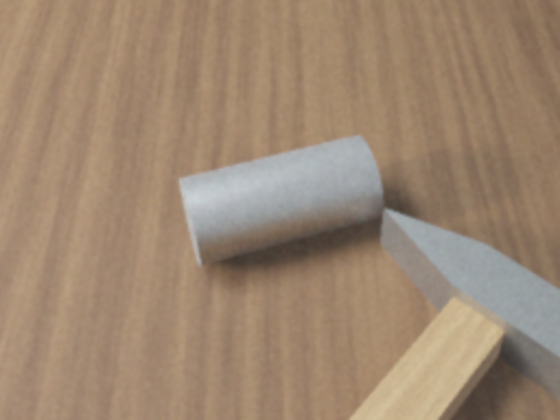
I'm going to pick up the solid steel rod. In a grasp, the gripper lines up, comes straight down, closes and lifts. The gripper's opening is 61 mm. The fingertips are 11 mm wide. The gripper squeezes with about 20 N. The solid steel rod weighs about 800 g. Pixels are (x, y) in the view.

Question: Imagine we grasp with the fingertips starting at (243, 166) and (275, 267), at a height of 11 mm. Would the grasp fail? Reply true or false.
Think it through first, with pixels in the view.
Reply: Way in: clear.
The fingers overlap it by 28 mm from their tips.
Width at the pads: 39 mm
Once gripped, the pads press on it head-on.
Weight: about 800 g
Center of mass: (280, 198), 10 mm horizontally from the middle of where it's gripped
The pads can hold that.
Answer: false
